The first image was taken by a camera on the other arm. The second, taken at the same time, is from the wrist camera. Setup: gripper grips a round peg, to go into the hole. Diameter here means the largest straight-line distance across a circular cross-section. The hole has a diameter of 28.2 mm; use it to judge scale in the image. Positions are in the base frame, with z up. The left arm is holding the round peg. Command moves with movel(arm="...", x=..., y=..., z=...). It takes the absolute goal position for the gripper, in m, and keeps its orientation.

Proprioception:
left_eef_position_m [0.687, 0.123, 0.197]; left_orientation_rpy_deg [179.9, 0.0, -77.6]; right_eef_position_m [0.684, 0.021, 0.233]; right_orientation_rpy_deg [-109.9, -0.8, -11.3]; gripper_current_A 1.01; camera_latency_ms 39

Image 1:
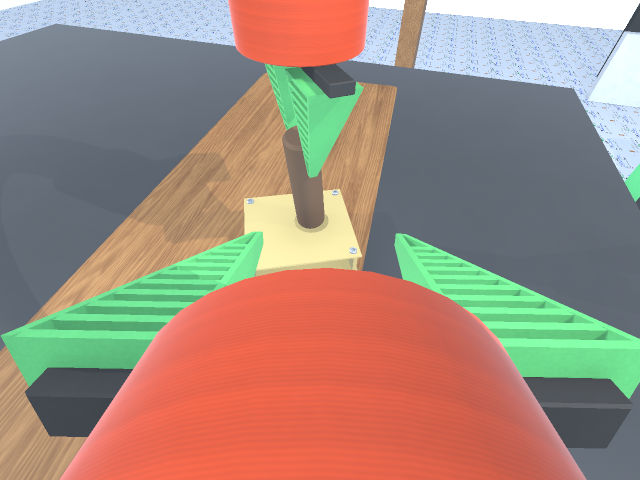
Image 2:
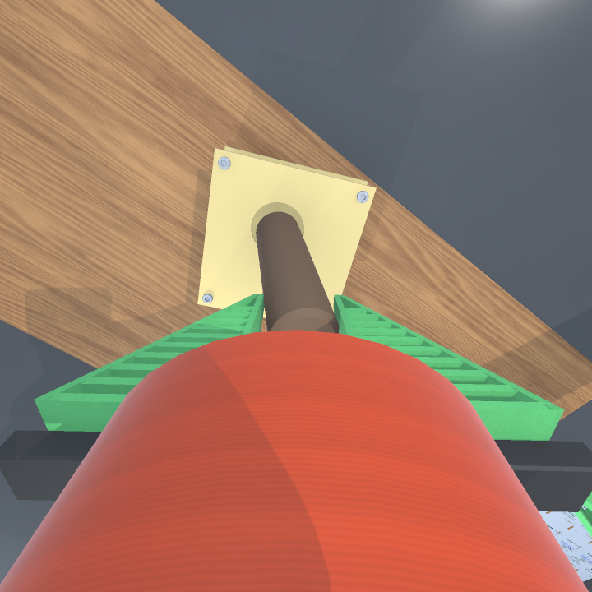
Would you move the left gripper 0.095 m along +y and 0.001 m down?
movel(arm="left", x=0.687, y=0.218, z=0.196)
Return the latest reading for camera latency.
39 ms
